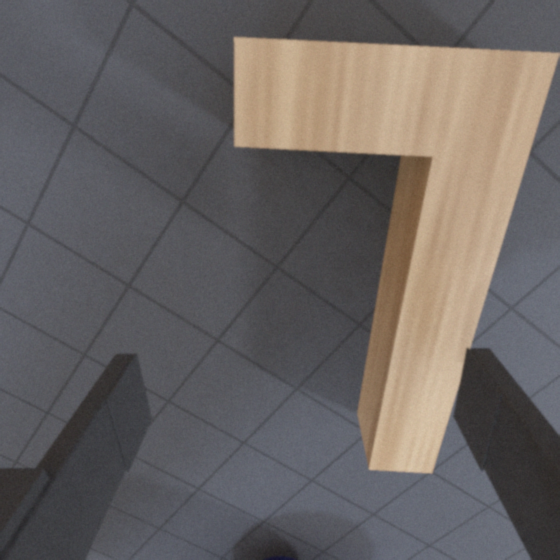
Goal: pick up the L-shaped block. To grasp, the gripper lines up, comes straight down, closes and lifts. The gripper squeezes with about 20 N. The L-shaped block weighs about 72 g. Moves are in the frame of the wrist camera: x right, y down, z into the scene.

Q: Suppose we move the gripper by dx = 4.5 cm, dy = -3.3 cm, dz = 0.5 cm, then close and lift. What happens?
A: It's held firmly, and lifts cleanly.

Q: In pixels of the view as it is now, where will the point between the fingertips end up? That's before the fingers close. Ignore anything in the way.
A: (452, 268)

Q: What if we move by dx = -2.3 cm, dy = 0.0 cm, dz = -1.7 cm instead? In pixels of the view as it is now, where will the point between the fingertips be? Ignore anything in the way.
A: (204, 405)

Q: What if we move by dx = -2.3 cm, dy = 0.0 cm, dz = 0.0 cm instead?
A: (217, 385)

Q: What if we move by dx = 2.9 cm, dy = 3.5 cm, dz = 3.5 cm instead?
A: (374, 454)

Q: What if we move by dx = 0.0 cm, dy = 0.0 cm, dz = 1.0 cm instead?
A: (297, 376)
